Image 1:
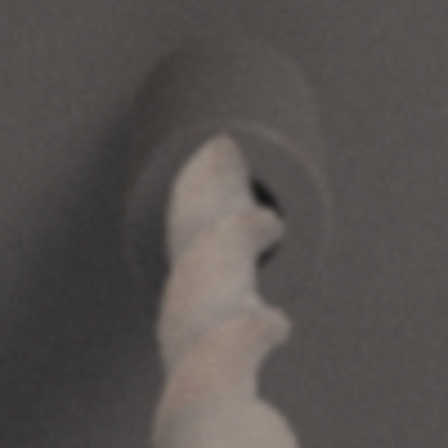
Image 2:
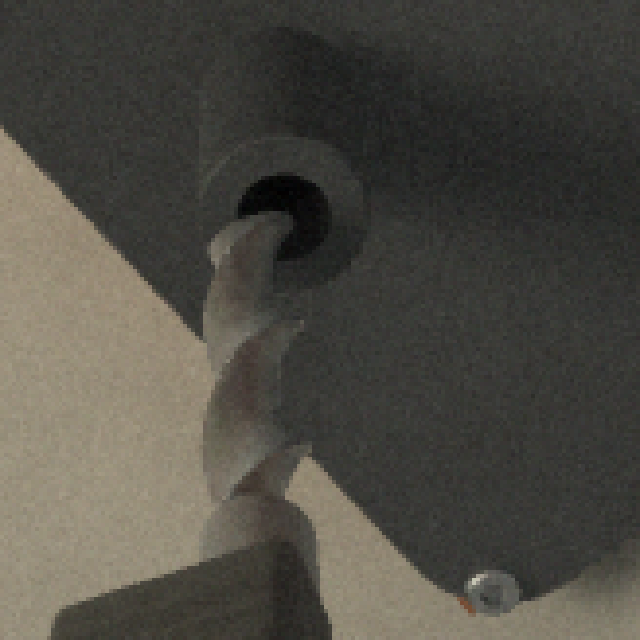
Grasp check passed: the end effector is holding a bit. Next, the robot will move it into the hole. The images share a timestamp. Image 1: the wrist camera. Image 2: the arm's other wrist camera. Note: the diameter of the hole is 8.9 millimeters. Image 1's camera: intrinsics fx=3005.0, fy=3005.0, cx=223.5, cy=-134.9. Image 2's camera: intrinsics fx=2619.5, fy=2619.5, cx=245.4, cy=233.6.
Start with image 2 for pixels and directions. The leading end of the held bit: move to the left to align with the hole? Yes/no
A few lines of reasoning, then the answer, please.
Leading end at (251, 235), hole at (283, 217)
Gap along the axis ≈ 1.3 mm
Pushed straight in, it lands at (251, 229)
Its miss has a component of 32.6 px to the left
Scale that way ≈ 10.74 px/mm
Offset = 32.6 / 10.74 = 3.0 mm
=> no
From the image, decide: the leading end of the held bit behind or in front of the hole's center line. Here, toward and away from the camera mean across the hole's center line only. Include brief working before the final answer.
Image 2: leading end at (251, 235), hole at (283, 217)
Image 1: leading end at (224, 189), hole at (225, 225)
Let g be the gap along the axis, d the offset away from image 2's camera, and s the offset to the right in image 2
s ≈ -3.0 mm
In image 2 it looks 1.6 mm out along the axis: 0.4 g + 0.91 d + 0.01 s = 1.6
In image 1 it looks -2.7 mm out along the axis: 0.29 g - 0.32 d + 0.9 s = -2.7
Solving: g = 1.3 mm, d = 1.2 mm
=> behind
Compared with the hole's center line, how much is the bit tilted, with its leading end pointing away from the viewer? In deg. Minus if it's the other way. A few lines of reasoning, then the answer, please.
Leading end at (251, 235)
50 mm back along its center line: (257, 506)
If it were straight, that would be at (252, 508)
The difference has a component of 1.6 px toward the viewer
At about 11.54 px/mm, that's 1.6 / 11.54 = 0.1 mm
Its tail end leans asin(0.1 / 50) = 0° that way
=> 0
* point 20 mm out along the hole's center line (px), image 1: (226, 307)
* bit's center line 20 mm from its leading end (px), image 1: (224, 271)
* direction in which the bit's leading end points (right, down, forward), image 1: [0.00, -0.18, 0.98]
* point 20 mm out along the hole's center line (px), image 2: (286, 311)
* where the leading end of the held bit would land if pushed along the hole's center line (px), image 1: (224, 184)
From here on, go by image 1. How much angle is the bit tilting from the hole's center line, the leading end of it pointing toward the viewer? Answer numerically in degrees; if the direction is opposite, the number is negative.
0
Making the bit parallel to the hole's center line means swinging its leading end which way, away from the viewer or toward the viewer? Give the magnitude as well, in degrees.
0°
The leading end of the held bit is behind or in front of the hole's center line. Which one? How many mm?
3.3 mm in front
